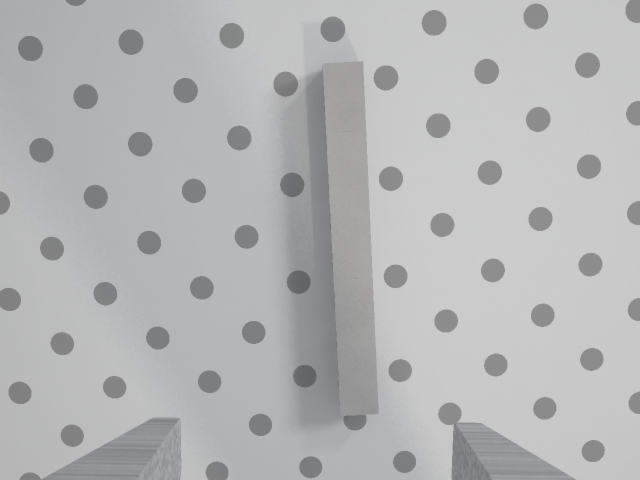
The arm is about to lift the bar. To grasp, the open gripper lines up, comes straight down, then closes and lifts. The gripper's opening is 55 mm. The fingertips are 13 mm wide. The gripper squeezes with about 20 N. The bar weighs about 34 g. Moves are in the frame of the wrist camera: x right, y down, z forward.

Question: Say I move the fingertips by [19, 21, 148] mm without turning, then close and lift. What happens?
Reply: The fingers miss it, and close on air.

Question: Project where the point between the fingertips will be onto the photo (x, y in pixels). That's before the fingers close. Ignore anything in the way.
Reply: [361, 383]

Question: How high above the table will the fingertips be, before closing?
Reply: 19 mm

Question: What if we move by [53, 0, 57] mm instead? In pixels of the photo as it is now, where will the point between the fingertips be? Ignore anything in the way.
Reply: [495, 383]

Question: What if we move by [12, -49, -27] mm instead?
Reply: [393, 198]
